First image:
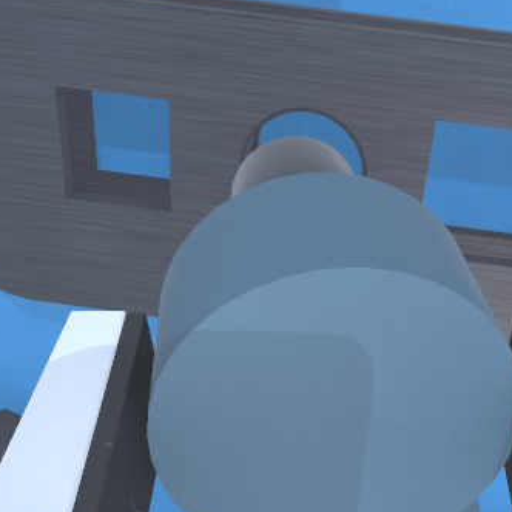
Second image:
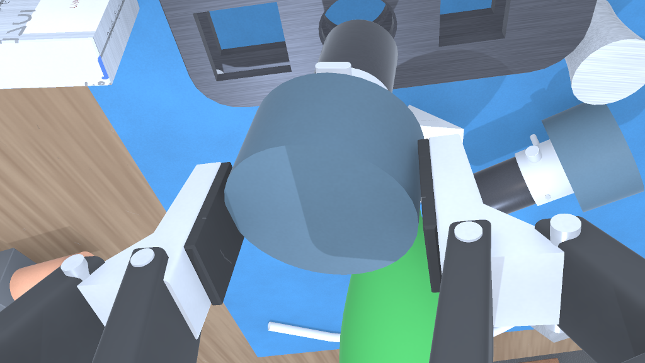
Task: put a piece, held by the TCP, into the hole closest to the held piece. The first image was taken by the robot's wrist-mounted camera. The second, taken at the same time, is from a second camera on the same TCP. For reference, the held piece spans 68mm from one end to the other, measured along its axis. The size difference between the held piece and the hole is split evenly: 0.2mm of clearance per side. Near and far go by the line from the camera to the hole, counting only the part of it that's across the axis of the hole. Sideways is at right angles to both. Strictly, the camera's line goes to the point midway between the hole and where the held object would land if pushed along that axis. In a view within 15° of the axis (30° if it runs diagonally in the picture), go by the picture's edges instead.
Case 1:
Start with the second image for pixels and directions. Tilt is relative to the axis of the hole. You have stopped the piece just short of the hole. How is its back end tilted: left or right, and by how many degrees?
Left, 12°
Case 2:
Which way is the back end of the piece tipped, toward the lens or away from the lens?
Toward the lens
